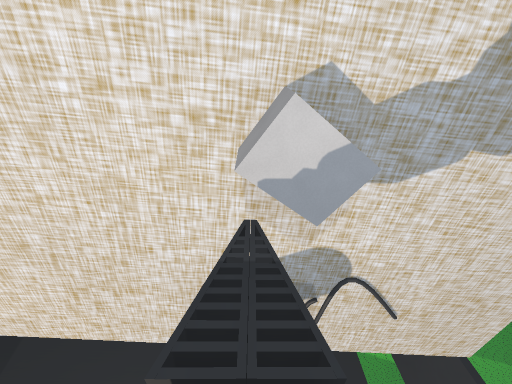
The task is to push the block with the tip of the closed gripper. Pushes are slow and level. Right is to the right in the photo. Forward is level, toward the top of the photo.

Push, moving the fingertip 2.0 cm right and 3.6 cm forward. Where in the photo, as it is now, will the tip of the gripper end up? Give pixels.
(288, 167)

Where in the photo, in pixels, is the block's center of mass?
(301, 157)

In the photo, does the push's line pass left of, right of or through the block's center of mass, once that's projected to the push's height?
Left of it

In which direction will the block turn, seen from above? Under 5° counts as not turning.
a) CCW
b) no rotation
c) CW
c
